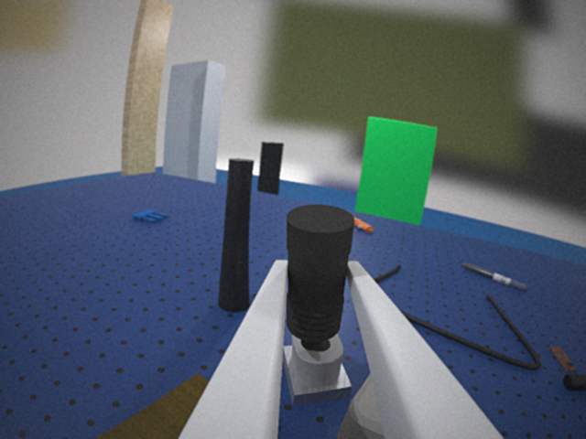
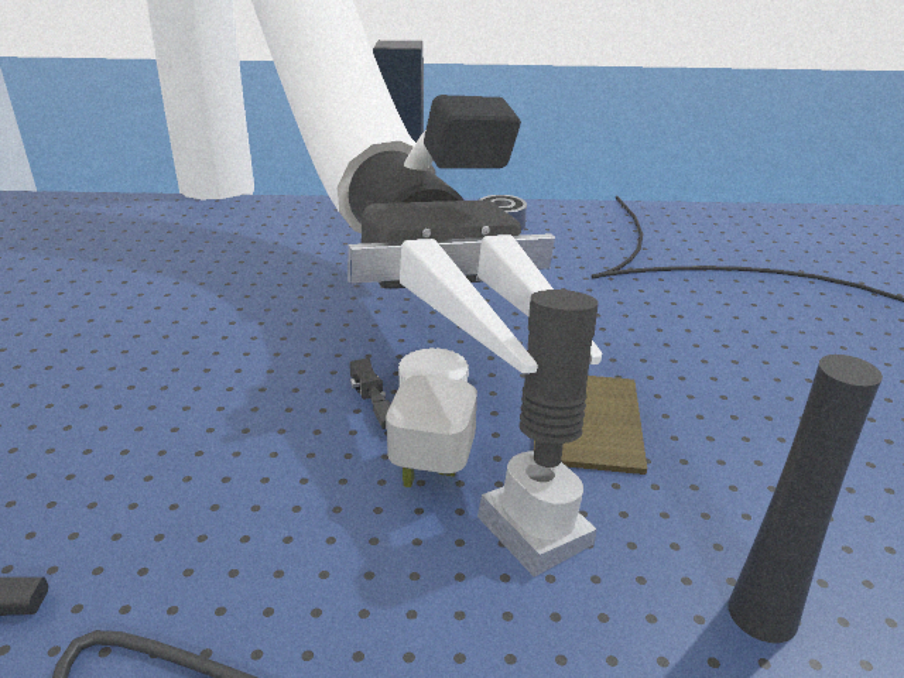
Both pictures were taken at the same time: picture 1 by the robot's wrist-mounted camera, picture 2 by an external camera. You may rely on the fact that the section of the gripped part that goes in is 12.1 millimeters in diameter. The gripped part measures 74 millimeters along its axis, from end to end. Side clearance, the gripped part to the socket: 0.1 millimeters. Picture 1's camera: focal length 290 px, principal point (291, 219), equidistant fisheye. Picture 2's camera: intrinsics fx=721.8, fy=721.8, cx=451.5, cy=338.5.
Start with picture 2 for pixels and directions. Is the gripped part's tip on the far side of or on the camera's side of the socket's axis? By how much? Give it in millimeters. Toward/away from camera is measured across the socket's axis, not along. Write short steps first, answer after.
Picture 2: tip at (547, 460), socket at (540, 472)
Picture 1: tip at (311, 342), socket at (319, 344)
Let g be the gap along the axis, d the offset away from picture 2's camera, and s the offset to the right in picture 2
s ≈ 2.0 mm
In picture 2 it looks 5.7 mm out along the axis: 0.8 g + 0.6 d = 5.7
In picture 1 it looks 0.4 mm out along the axis: 0.75 g - 0.58 d + 0.32 s = 0.4
Solving: g = 3.5 mm, d = 4.9 mm
Answer: 4.9 mm to the far side
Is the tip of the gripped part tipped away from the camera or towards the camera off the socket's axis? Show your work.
If it were straight, the gripped part would be seen about 54° from end-on
It's seen about 60° from end-on
Its tail end leans 60 - 54 = 6° away from the camera, so its tip points towards the camera
Answer: towards
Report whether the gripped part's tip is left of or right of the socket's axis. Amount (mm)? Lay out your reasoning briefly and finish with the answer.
Tip at (547, 460), socket at (540, 472)
Gap along the axis ≈ 3.4 mm
Pushed straight in, it lands at (546, 466)
Its miss has a component of 4.5 px right
Scale that way ≈ 2.32 px/mm
Offset = 4.5 / 2.32 = 1.9 mm
Answer: 1.9 mm right
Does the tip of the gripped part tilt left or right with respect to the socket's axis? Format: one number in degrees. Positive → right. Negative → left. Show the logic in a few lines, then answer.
Tip at (547, 460)
50 mm back along its center line: (558, 354)
If it were straight, that would be at (566, 361)
The difference has a component of 9.5 px left
At about 2.47 px/mm, that's 9.5 / 2.47 = 3.8 mm
Its tail end leans asin(3.8 / 50) = 4° that way, so its tip points right
Answer: +4
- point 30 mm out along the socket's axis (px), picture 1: (323, 299)
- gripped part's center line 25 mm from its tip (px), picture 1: (314, 309)
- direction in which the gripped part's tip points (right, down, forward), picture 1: [-0.01, 0.91, 0.42]
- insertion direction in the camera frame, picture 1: [-0.01, 0.96, 0.30]
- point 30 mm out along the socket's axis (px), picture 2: (551, 415)
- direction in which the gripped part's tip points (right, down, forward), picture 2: [-0.05, 0.93, 0.35]
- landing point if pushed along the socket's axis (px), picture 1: (311, 347)
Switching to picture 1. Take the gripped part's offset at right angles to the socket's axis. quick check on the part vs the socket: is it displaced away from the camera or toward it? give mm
toward the camera, 3.2 mm
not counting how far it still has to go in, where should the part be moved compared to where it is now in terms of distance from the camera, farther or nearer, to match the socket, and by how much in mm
farther, 3.2 mm
